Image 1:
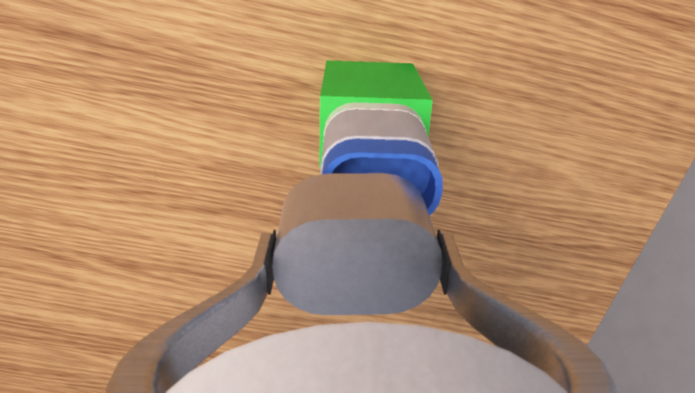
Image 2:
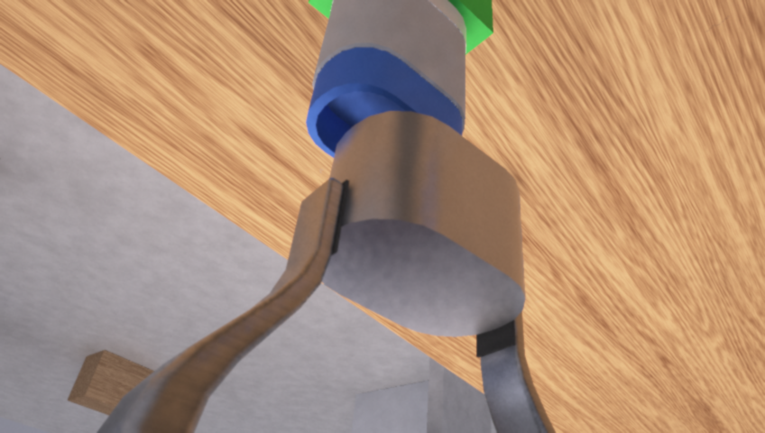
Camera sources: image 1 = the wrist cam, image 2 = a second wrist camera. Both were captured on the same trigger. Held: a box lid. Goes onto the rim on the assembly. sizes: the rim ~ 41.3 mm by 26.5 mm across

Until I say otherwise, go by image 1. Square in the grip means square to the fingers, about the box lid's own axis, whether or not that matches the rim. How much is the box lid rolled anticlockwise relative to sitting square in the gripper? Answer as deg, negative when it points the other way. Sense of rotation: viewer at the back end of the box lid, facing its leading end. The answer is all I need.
0

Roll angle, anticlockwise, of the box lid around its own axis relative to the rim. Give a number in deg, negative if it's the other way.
+2

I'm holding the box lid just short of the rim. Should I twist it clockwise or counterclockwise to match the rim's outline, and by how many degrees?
Clockwise, 2 degrees.

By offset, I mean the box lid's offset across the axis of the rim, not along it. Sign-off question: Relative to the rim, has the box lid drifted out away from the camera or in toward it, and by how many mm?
Out away from the camera, 5 mm

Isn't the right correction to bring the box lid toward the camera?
Yes

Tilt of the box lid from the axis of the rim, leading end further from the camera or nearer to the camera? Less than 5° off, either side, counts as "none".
none

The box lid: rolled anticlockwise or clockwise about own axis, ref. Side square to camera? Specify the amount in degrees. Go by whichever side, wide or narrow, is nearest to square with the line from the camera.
4° clockwise

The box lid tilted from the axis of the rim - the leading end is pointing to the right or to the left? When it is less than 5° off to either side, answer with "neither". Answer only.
neither
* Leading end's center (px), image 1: [353, 217]
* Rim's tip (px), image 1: [381, 189]
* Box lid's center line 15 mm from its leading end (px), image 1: [355, 241]
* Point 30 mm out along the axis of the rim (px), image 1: [387, 235]
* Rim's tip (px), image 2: [385, 145]
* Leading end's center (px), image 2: [427, 180]
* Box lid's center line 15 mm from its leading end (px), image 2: [423, 230]
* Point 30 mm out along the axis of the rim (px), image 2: [373, 244]
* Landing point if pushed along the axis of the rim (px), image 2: [429, 152]
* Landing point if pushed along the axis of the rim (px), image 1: [353, 204]

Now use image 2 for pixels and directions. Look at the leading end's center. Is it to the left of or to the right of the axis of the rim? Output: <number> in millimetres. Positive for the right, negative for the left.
+11

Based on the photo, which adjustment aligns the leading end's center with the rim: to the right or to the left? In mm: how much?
11 mm left

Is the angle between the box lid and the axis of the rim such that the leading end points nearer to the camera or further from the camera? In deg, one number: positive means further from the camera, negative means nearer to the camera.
+1
